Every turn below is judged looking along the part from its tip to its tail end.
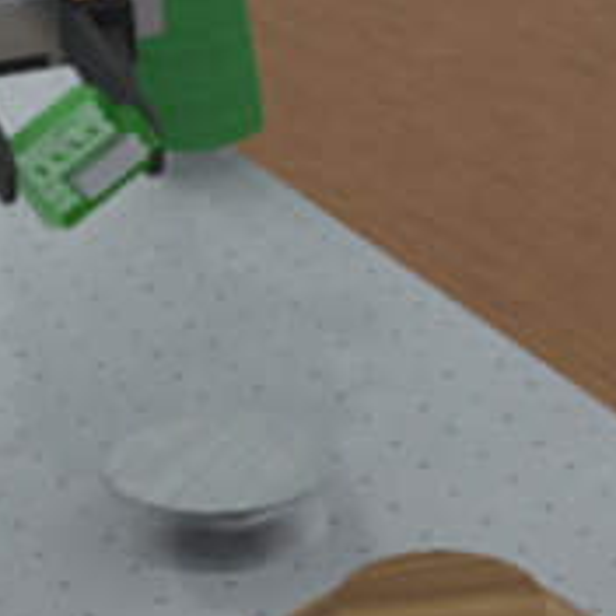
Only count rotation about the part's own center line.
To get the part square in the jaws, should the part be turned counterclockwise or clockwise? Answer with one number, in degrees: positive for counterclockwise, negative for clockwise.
-28
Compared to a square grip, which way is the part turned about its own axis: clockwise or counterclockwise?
Counterclockwise
